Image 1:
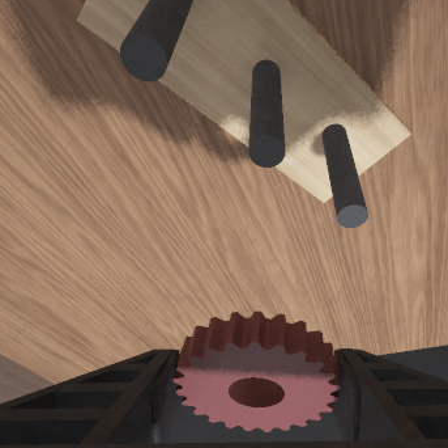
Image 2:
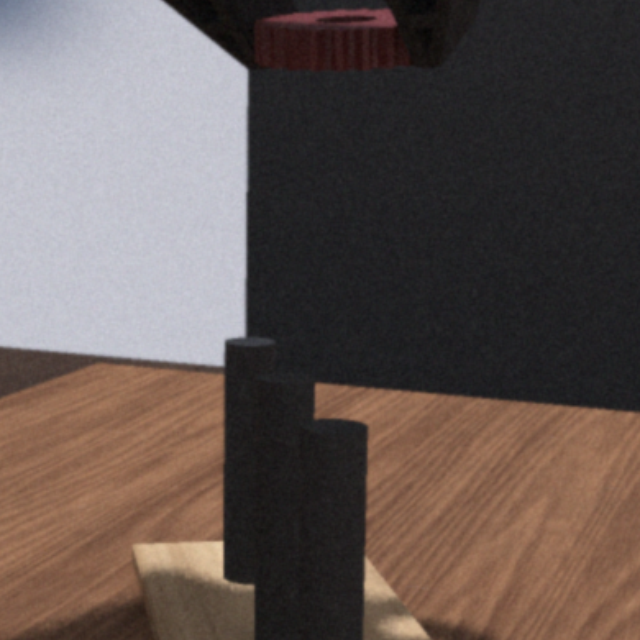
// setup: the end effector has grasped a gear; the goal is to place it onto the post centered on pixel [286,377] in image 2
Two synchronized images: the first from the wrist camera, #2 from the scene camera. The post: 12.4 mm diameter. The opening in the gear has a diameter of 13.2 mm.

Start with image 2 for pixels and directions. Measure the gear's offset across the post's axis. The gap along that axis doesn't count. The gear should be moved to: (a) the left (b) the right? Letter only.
a

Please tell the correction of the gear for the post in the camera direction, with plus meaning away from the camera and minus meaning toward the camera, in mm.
-12 mm

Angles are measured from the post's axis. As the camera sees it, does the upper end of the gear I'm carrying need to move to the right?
Yes

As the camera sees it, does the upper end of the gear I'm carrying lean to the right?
No

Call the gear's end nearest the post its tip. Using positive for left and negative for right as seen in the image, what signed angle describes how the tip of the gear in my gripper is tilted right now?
-2°

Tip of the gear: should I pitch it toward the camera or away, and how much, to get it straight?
Toward, 9°

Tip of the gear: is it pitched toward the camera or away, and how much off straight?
Away, 9°
